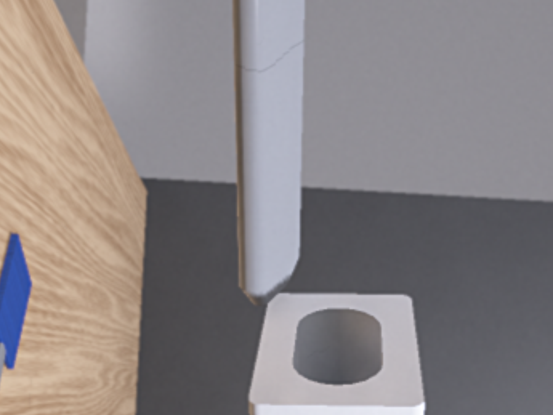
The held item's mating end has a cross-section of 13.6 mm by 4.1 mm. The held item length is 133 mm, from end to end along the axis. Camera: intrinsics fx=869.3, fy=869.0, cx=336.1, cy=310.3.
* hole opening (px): (338, 343)
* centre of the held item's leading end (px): (270, 291)
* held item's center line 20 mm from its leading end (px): (270, 170)
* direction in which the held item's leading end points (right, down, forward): [-0.04, 0.82, 0.57]
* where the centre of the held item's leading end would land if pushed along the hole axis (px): (270, 295)
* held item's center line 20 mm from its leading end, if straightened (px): (265, 162)
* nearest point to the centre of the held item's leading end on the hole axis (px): (338, 339)
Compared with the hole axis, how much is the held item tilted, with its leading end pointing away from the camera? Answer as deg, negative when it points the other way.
8
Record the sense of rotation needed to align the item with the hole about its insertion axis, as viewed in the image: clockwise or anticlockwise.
anticlockwise
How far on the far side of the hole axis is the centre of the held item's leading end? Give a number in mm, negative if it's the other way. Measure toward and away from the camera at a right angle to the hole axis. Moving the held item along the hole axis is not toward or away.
15.2
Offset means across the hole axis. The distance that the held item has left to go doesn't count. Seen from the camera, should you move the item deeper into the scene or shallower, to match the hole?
Shallower
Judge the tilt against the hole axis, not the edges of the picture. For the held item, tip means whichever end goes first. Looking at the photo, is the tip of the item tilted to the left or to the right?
To the left.
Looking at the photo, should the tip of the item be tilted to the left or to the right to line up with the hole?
To the right.
